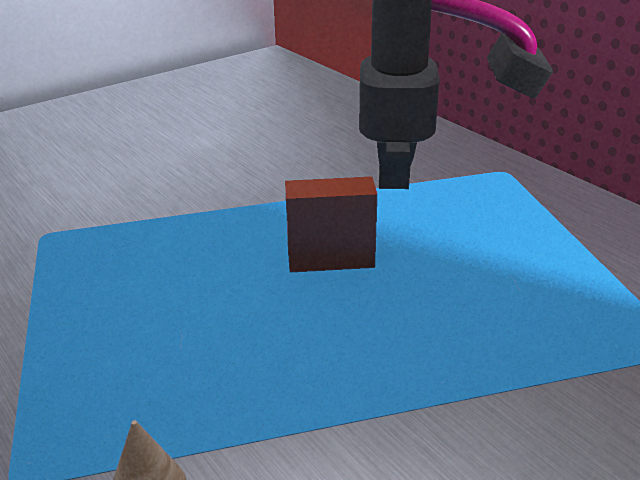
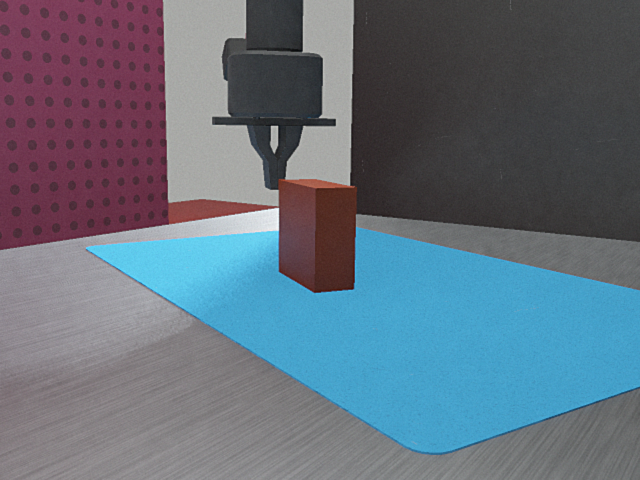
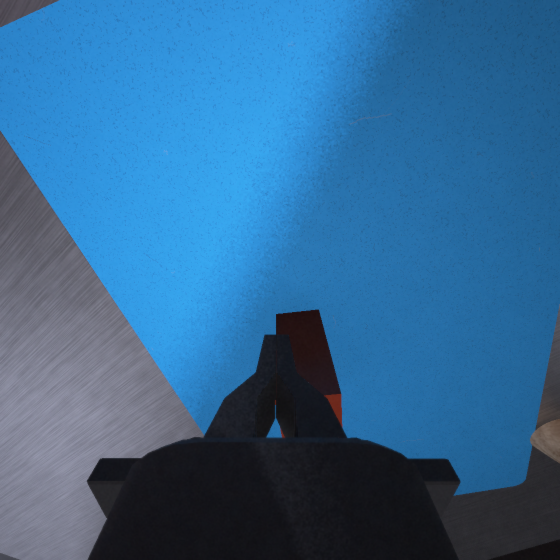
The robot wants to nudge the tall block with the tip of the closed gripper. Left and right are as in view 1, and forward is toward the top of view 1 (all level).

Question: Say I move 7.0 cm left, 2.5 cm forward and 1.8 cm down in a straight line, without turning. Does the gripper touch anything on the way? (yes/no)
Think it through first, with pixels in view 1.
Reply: Path of the gripper's tip: (393, 185) to (305, 191)
Height above the table: 6.0 cm to 4.1 cm
After 0.4 cm, a finger hits the tall block at (373, 180).
Answer: yes
